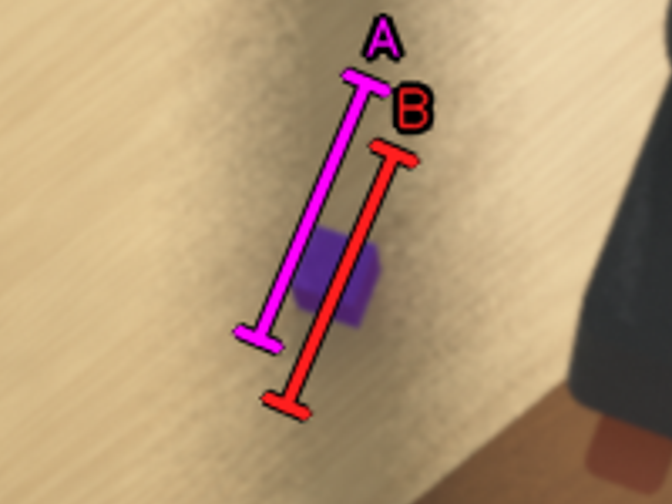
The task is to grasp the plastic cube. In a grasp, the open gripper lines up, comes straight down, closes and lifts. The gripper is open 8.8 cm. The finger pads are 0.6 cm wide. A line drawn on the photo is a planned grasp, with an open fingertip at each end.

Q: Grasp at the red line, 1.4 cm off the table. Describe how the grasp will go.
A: It's held firmly, and lifts cleanly.
